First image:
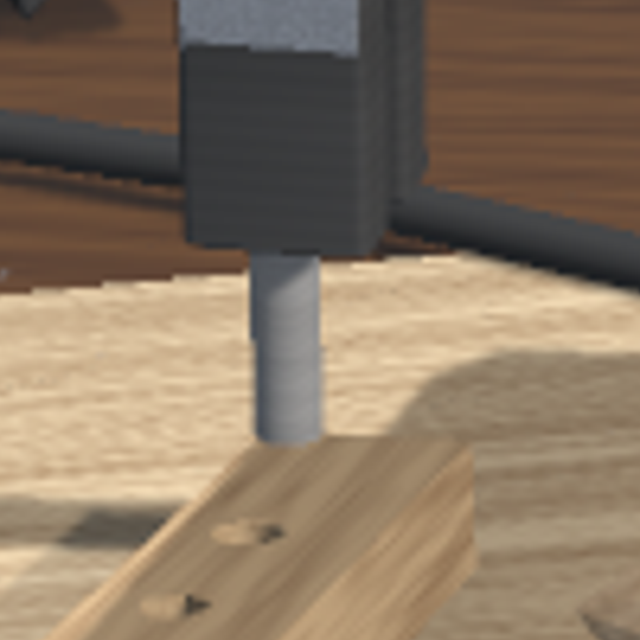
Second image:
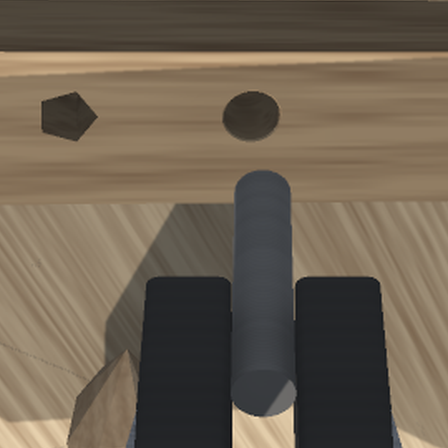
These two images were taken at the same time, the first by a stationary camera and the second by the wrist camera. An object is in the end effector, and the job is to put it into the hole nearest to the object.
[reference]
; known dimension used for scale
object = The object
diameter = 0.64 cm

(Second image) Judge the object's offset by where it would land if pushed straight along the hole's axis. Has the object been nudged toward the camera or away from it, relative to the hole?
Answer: Away from it
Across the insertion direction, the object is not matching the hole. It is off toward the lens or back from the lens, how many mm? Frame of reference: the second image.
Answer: Back from the lens, 4 mm.
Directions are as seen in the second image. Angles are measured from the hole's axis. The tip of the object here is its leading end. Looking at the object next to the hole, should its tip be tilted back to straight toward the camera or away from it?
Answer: Its tip should be tilted back away from the camera.
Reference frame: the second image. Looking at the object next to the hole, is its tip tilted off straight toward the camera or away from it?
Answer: Its tip is tilted off toward the camera.
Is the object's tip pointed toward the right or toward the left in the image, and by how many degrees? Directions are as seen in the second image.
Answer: Toward the right, 6°
